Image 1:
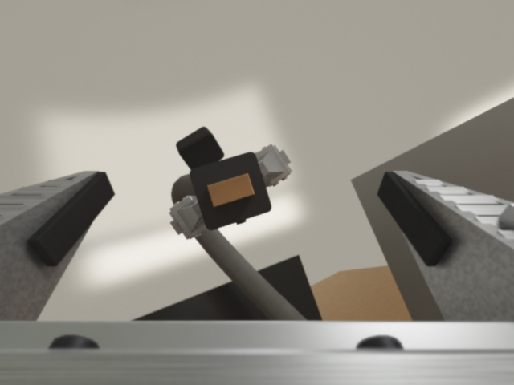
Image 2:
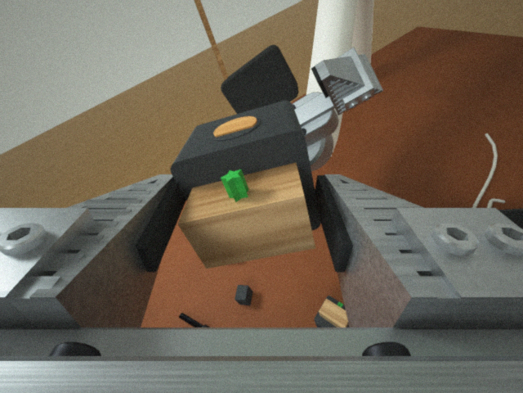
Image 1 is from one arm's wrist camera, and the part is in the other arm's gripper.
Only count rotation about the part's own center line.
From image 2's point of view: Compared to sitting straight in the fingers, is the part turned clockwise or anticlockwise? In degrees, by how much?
Anticlockwise, 16°
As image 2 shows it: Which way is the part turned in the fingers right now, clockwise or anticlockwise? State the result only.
Anticlockwise
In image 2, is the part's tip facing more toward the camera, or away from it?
Away
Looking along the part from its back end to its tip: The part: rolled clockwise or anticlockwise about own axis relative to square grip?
Anticlockwise
